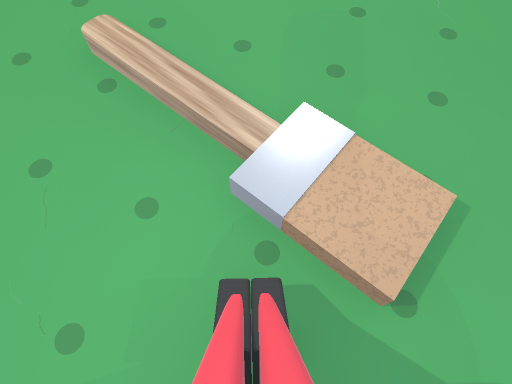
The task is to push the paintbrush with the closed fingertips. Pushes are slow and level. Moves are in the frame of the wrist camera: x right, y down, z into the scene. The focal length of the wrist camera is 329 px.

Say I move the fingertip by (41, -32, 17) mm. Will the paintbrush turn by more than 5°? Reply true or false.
true
